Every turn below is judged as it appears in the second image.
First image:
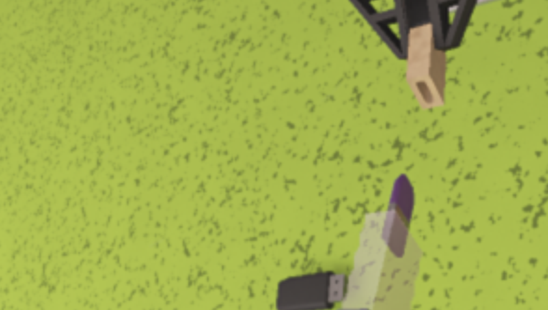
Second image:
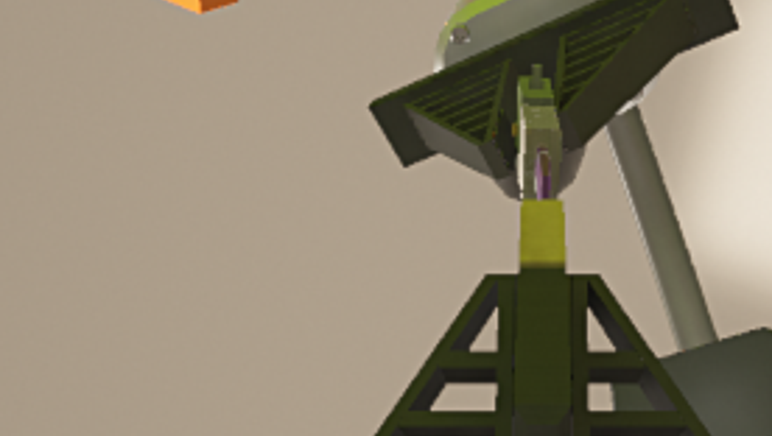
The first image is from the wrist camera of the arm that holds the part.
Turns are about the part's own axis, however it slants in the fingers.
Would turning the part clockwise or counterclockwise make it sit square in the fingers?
Counterclockwise

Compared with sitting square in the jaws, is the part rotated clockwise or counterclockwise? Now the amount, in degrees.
27 deg clockwise
